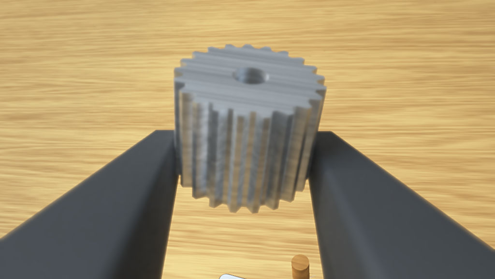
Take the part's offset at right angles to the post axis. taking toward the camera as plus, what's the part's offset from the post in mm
-1 mm
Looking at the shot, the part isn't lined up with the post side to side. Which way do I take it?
Right
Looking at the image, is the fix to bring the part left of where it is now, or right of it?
The fix is to bring it right.
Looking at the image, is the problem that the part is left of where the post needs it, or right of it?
It's left of it.
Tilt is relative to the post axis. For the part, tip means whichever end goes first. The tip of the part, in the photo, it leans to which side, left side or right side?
left
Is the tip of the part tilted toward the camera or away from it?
toward
